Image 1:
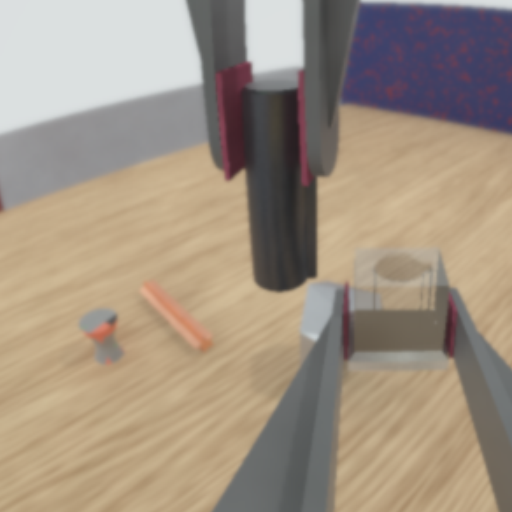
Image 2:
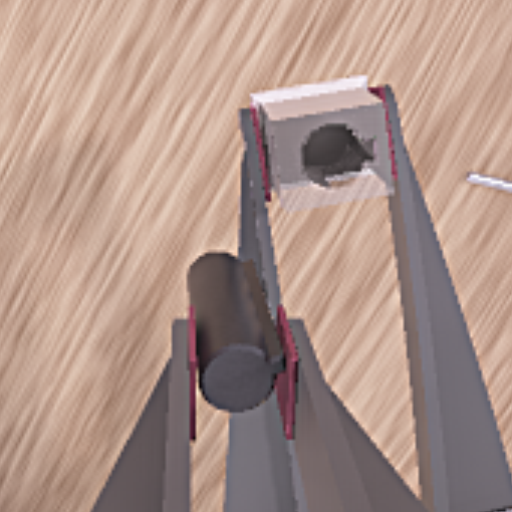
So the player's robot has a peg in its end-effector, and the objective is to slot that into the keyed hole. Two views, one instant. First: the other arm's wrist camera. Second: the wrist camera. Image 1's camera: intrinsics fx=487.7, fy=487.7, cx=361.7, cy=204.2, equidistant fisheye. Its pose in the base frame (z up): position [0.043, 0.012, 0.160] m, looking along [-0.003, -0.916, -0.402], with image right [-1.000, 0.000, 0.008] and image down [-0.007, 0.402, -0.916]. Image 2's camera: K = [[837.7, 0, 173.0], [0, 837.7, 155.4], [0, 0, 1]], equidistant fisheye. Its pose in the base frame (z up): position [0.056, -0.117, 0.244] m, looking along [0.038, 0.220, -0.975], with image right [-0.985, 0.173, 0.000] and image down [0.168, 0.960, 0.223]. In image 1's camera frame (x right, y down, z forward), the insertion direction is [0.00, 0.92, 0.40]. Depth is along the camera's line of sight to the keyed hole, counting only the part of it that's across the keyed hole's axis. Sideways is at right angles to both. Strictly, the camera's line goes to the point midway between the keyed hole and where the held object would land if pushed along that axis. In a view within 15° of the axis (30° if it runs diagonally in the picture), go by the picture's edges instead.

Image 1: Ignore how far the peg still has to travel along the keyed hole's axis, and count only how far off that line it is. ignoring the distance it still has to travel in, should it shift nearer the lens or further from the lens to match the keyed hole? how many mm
further from the lens, 14.6 mm

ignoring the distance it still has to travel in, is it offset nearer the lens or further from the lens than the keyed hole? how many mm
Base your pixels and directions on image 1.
nearer the lens, 14.6 mm

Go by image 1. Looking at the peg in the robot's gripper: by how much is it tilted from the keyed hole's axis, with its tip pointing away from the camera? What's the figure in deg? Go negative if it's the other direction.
1

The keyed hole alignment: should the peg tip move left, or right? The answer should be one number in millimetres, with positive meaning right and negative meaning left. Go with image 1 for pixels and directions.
24.1

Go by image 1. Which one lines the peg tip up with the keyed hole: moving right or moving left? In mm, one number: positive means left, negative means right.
-24.1

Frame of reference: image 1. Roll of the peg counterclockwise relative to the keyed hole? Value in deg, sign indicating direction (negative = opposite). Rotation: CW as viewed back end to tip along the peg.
11

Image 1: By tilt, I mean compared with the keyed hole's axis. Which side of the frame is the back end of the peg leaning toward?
Right

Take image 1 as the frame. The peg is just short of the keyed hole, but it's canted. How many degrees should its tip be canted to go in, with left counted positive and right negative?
-2°
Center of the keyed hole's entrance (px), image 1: (399, 265)
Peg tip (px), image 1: (280, 278)
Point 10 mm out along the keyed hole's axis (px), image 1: (401, 225)
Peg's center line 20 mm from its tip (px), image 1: (276, 178)
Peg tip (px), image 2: (216, 278)
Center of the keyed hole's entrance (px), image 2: (334, 158)
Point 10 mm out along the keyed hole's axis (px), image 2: (345, 172)
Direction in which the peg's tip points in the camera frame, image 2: [-0.03, -0.24, 0.97]
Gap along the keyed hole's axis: 6.5 mm
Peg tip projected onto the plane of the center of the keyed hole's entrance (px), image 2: (215, 264)
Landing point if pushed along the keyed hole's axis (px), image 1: (283, 306)
